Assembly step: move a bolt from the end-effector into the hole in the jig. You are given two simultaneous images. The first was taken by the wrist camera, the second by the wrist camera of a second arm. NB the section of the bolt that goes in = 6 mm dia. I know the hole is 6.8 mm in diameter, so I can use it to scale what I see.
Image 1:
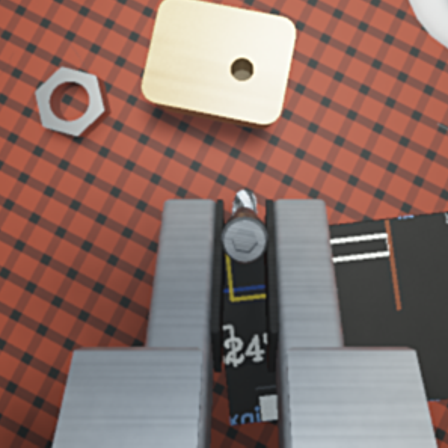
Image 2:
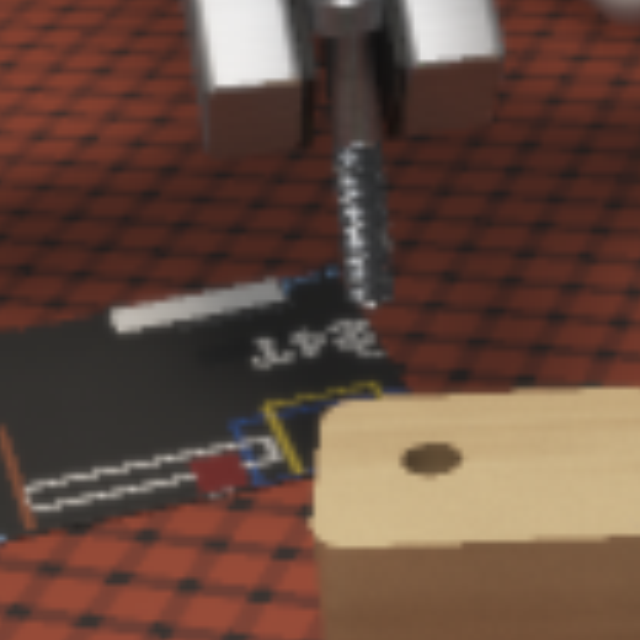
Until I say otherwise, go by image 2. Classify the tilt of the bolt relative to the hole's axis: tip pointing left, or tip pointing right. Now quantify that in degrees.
0.7 degrees right

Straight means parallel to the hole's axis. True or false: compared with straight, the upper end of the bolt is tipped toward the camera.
False

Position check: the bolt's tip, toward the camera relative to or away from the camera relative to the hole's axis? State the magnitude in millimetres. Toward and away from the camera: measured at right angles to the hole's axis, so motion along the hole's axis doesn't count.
34.9 mm away

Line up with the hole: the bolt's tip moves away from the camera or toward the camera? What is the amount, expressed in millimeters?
34.9 mm toward
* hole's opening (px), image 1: [242, 69]
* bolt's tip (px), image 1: [244, 201]
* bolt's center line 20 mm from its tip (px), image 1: [244, 219]
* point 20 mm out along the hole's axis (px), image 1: [242, 56]
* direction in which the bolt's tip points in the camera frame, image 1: [0.00, -0.01, 1.00]
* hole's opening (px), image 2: [432, 459]
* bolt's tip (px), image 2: [370, 297]
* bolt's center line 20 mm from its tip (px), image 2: [356, 135]
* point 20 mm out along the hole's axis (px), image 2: [421, 295]
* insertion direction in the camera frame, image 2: [0.06, 0.81, 0.58]
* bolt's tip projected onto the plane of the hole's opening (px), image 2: [372, 310]
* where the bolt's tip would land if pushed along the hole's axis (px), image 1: [244, 200]
